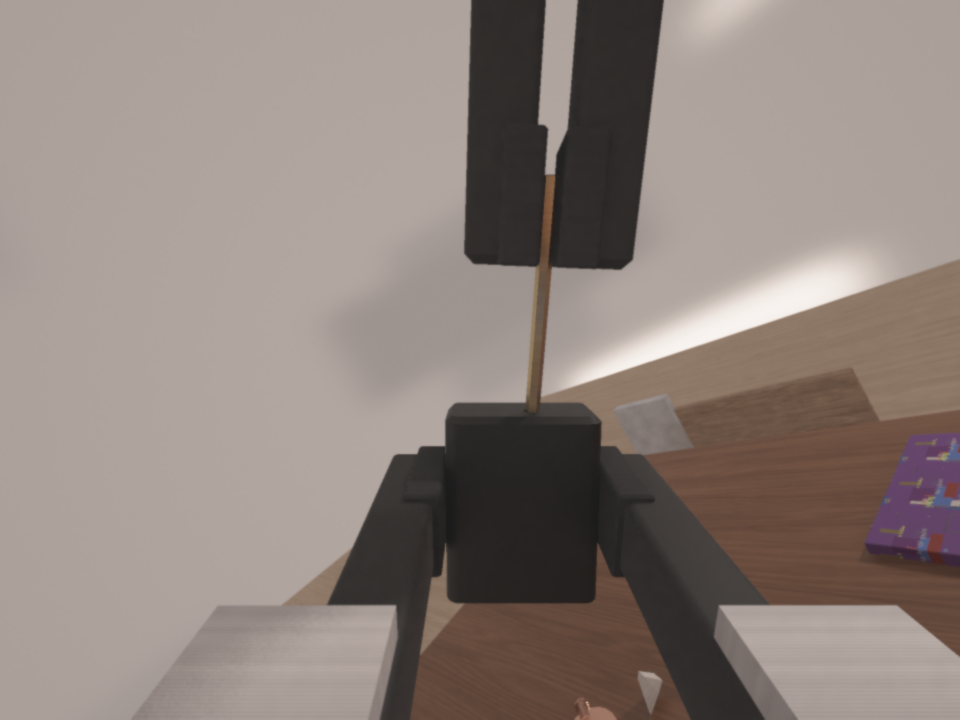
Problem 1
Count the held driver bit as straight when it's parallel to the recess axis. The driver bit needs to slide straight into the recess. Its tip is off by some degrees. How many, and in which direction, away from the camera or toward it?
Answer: 11 degrees, away from the camera.
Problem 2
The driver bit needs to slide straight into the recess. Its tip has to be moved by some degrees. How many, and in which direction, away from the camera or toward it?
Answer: 11 degrees, toward the camera.
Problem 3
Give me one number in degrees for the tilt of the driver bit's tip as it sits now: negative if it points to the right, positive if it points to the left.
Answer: +3°
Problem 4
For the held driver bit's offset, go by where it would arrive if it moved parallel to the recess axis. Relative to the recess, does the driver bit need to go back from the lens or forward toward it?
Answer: Back from the lens, 2.2 mm.
